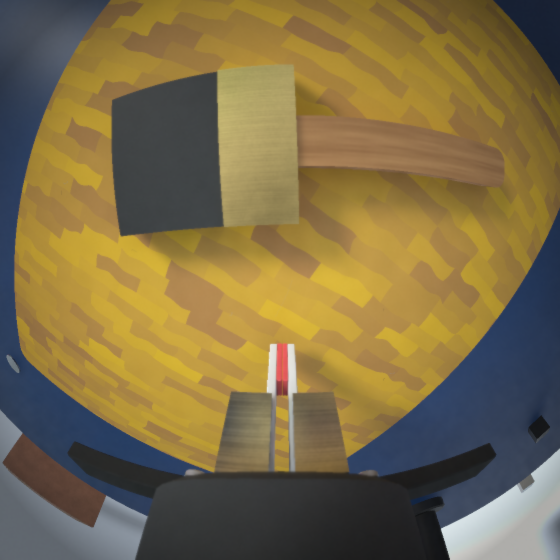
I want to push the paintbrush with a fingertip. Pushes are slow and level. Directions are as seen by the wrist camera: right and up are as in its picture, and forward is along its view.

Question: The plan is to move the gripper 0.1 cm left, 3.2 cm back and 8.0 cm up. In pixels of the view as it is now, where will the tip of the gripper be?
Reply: [278, 145]

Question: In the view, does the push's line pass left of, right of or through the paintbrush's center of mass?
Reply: Through it

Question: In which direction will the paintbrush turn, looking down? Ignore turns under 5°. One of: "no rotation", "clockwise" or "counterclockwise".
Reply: no rotation
